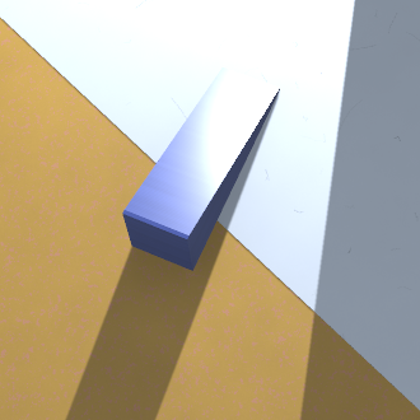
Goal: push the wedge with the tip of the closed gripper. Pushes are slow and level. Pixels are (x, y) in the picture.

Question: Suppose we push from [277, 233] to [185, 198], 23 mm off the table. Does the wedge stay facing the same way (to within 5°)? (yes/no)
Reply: no
